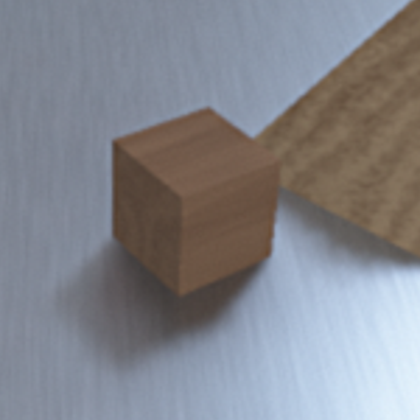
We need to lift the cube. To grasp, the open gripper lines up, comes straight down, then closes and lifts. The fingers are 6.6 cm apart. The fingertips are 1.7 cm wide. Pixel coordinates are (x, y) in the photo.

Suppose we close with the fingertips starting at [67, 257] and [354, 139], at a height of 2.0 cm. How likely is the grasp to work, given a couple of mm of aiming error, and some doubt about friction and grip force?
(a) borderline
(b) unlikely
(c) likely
c
